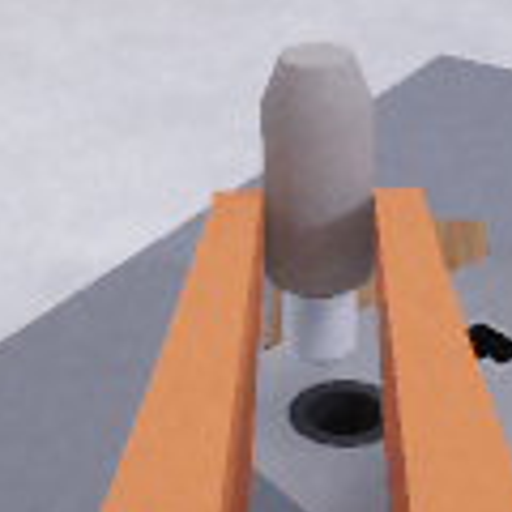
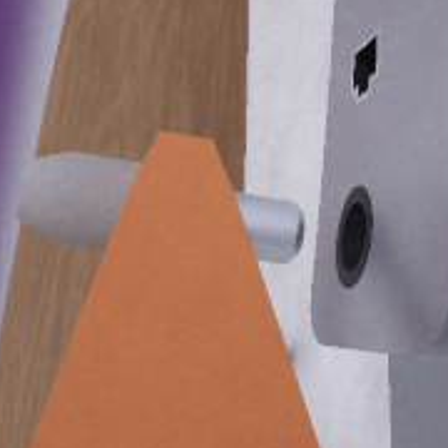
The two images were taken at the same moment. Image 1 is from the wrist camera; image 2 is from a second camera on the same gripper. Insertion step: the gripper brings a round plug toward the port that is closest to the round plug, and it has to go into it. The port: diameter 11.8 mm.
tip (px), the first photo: (319, 351)
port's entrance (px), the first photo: (345, 412)
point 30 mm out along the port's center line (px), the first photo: (347, 241)
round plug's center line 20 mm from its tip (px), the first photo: (318, 234)
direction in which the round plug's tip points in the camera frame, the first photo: [0.02, 0.94, 0.34]
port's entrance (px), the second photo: (353, 236)
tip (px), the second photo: (299, 233)
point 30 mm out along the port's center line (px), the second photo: (176, 214)
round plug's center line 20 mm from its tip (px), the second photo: (185, 217)
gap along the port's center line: 7.6 mm
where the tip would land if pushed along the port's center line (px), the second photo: (340, 238)
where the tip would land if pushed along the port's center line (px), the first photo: (319, 391)
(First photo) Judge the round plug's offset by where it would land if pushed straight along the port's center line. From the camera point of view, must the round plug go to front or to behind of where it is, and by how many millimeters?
To front, 5.4 mm
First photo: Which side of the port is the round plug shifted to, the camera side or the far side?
The far side, 5.4 mm.
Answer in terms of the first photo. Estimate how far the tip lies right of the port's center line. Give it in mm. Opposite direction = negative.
-3.9
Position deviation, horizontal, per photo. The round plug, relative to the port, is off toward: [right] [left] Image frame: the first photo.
Left
